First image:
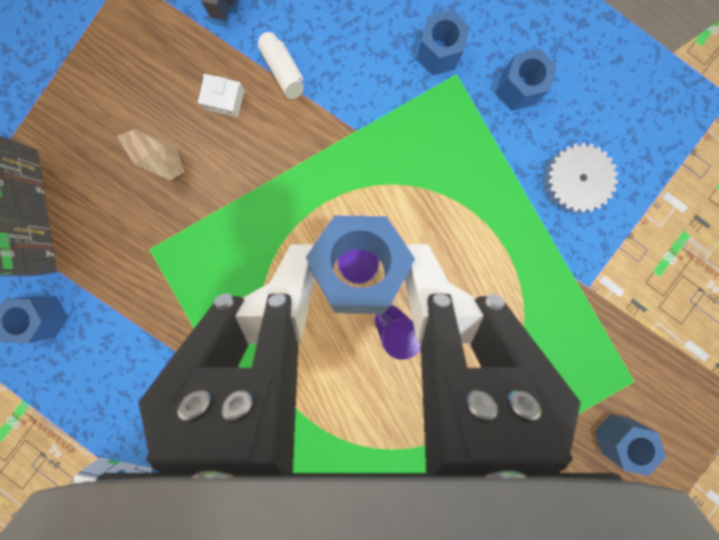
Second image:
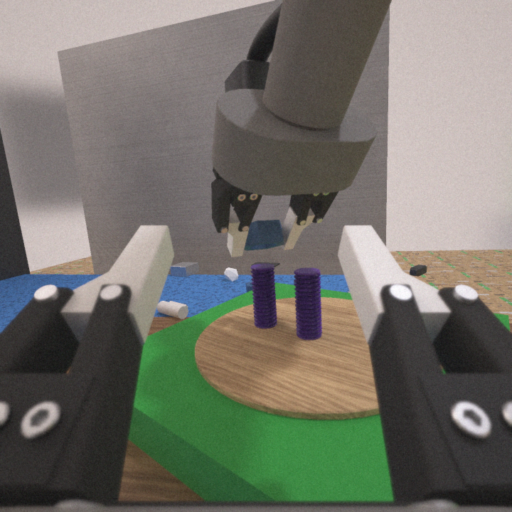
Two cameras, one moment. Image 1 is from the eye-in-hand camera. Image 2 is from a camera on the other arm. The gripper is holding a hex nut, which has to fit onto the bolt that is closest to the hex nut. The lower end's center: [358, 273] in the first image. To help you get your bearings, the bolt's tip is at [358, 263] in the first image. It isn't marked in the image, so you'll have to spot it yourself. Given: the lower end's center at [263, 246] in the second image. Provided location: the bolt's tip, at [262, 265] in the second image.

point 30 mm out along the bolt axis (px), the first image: [358, 260]
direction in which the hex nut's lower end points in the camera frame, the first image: [-0.05, 0.31, 0.95]
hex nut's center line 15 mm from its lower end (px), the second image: [260, 227]
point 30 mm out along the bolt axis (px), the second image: [260, 229]
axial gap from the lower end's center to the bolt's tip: 16.7 mm
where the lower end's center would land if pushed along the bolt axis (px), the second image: [264, 266]
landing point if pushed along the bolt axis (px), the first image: [358, 273]

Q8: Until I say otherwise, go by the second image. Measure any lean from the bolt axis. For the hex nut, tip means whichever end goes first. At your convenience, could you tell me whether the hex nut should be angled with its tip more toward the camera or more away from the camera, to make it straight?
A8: Away

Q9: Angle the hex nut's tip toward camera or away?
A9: away

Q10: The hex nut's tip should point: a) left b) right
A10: a

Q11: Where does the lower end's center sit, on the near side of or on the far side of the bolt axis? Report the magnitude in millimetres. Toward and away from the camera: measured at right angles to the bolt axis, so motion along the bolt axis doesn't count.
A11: near side, 4.1 mm

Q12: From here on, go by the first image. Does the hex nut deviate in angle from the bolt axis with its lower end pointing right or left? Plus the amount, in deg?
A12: left, 3°

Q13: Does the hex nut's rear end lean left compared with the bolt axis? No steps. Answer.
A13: no

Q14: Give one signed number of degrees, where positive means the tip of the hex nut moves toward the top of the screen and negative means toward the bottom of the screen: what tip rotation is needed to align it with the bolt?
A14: 18

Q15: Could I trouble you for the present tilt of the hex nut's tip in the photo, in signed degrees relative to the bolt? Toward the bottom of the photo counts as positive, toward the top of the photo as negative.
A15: +18°
